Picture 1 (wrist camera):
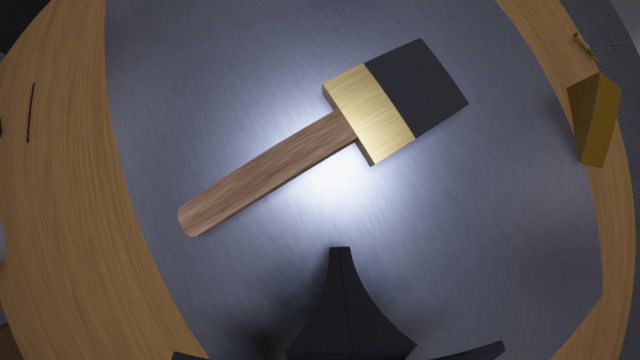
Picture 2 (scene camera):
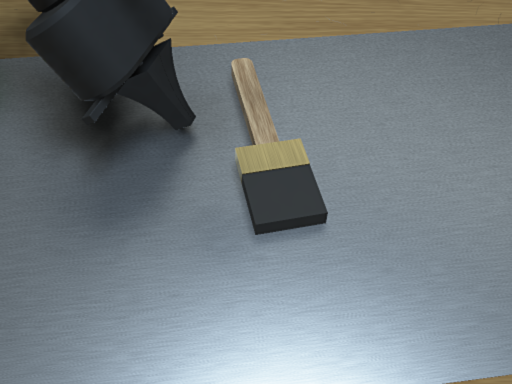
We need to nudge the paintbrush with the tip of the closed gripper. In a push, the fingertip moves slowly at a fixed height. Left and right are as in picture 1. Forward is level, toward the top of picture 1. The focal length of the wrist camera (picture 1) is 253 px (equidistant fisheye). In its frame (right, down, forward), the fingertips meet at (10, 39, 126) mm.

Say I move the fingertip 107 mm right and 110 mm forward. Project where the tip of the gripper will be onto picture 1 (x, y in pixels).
(491, 76)

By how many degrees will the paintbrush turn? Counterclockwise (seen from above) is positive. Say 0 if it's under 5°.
0
